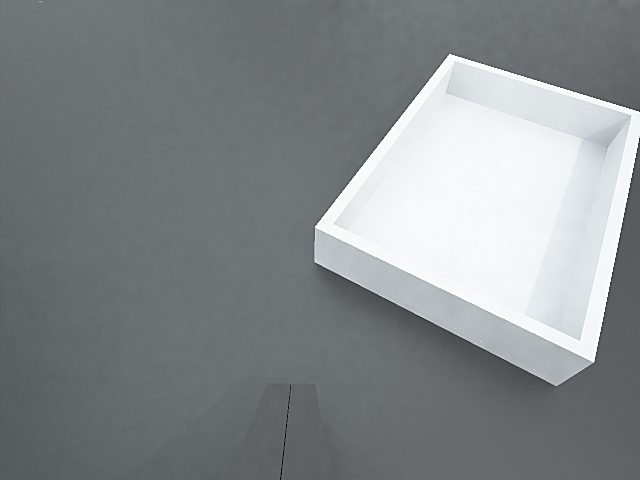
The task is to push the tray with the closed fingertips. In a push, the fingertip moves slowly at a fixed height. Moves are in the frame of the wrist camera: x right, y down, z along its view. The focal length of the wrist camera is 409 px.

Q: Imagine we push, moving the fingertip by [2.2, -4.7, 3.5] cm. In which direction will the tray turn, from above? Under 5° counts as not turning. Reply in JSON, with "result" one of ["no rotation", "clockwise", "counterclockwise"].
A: {"result": "clockwise"}
